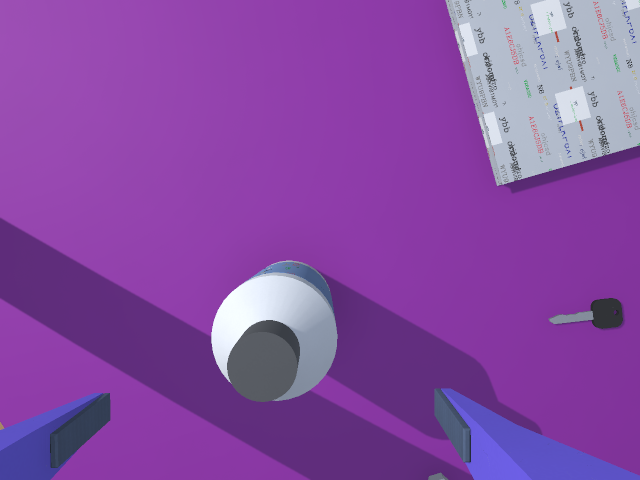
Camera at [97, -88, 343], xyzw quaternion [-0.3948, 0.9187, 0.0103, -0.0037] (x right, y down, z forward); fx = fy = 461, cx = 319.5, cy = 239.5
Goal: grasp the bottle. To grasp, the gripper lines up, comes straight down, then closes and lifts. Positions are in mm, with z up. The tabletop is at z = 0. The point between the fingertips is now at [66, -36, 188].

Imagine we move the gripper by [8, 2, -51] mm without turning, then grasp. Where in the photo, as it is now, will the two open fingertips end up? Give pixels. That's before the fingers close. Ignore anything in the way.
[147, 353] and [390, 350]

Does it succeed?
Yes

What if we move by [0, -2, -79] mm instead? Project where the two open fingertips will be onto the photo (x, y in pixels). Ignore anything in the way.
[184, 343] and [398, 341]

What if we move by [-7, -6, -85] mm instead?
[202, 345] and [411, 342]

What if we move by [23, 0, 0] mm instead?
[63, 356] and [387, 352]

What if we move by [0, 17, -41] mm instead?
[126, 396] and [382, 392]

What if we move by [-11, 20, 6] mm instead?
[82, 479] and [417, 475]

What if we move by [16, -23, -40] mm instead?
[166, 305] and [425, 301]

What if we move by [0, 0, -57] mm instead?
[167, 358] and [403, 355]
